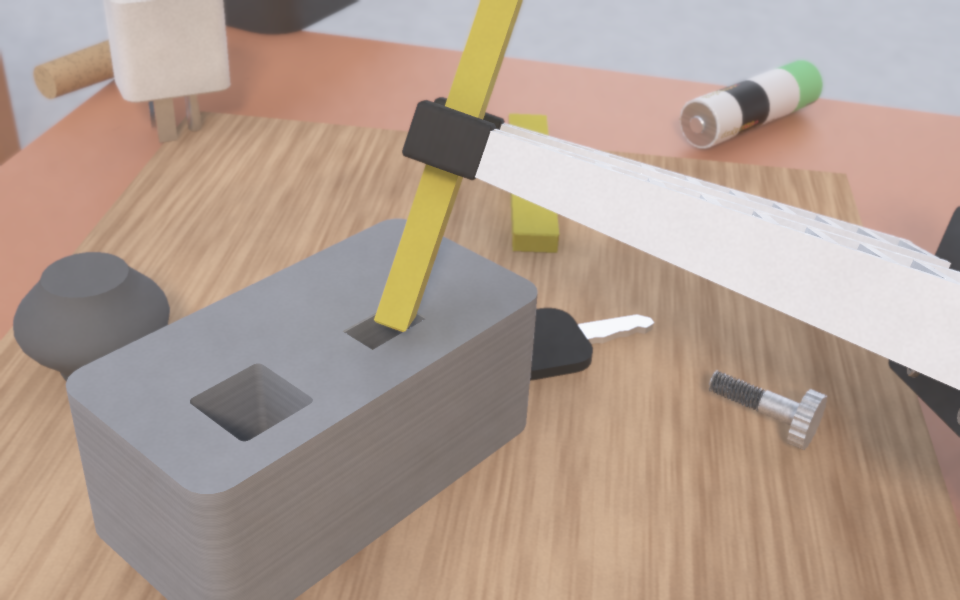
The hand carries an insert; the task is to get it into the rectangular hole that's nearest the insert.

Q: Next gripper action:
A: Swing the insert's tail end 18° to the left and 19° nearer to the camera, pivoting on its tip. Turn it 32° clockwise, as seen from its tail end. Move the insert 2.0 mm to the left and 5.6 mm further from the camera. Then push it straight in.
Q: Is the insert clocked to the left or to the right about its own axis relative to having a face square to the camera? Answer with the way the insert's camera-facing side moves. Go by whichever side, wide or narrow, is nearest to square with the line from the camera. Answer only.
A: left
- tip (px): (394, 320)
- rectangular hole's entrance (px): (385, 324)
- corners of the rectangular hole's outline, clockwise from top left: (344, 331), (397, 301), (425, 318), (372, 348)
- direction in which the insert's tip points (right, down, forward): [-0.33, 0.92, 0.21]
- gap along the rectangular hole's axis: 5.1 mm
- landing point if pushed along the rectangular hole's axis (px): (394, 339)
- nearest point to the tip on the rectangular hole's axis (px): (385, 305)
